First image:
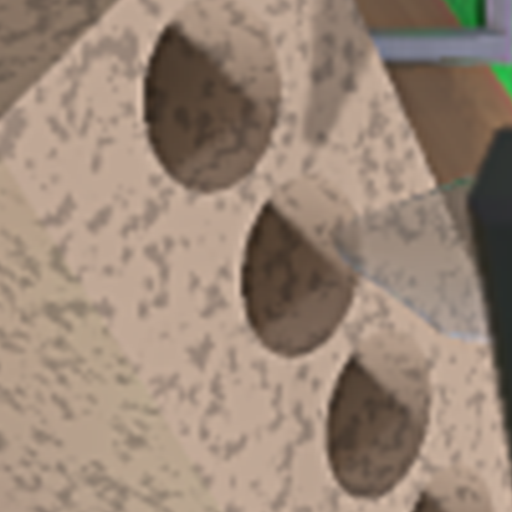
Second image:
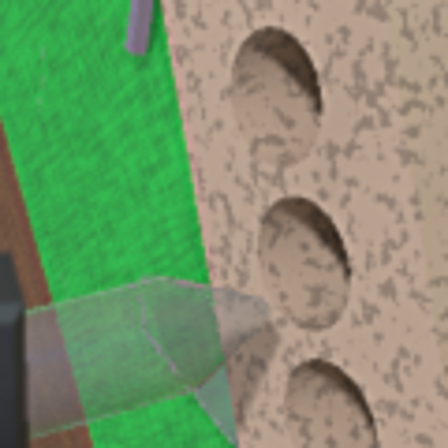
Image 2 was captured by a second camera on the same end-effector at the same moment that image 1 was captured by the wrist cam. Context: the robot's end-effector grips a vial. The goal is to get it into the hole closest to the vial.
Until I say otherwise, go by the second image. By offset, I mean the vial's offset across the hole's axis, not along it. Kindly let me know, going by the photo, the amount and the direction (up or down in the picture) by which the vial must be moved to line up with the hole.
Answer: Up, 4.8 mm
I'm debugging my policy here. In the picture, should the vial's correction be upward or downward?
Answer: Upward
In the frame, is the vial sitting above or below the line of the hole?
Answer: Below
